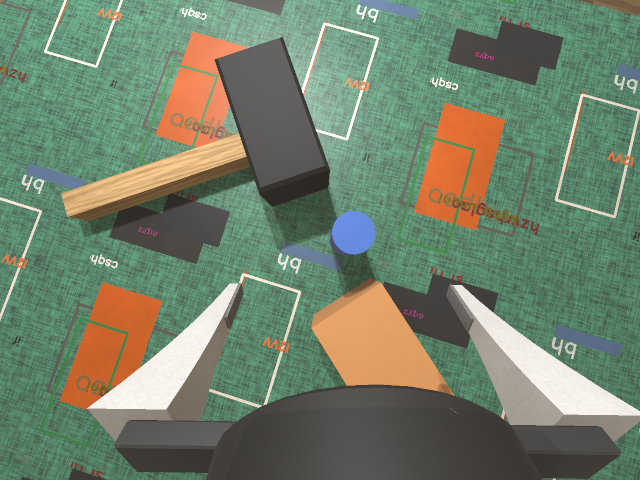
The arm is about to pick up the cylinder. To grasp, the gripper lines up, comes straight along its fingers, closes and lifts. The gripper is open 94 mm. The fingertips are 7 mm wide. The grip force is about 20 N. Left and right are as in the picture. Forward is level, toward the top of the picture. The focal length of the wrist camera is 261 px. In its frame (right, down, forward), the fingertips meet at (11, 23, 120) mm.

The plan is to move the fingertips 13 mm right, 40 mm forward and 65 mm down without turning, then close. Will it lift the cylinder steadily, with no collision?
Yes

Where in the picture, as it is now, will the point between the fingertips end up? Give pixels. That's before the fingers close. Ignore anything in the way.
(355, 222)

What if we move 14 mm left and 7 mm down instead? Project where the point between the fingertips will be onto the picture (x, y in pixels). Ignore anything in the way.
(315, 287)

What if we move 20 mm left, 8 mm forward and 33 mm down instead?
(305, 268)

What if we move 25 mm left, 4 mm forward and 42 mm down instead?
(298, 274)

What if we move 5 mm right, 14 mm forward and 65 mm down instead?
(344, 258)

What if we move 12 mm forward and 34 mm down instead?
(340, 261)

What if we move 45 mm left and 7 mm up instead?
(243, 290)

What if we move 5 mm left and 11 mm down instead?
(332, 286)
